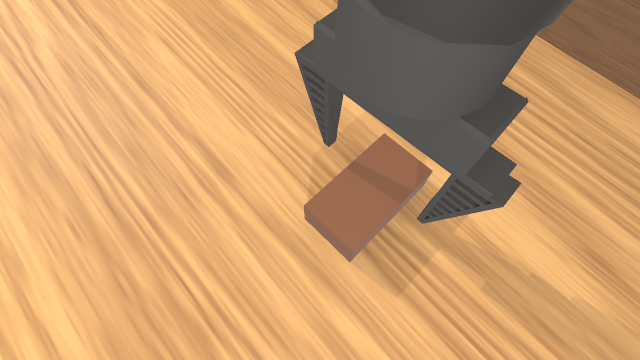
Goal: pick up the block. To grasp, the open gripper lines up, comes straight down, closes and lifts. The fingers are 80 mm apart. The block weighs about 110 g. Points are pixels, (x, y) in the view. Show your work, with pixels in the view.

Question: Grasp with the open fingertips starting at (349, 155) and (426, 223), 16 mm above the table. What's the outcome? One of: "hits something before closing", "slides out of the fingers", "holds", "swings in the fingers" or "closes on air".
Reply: Way in: clear.
The fingers overlap it by 11 mm from their tips.
Width at the pads: 48 mm
Once gripped, the pads press on it head-on.
Weight: about 110 g
Center of mass: (367, 195), 14 mm horizontally from the middle of where it's gripped
The pads can hold that.
Answer: holds
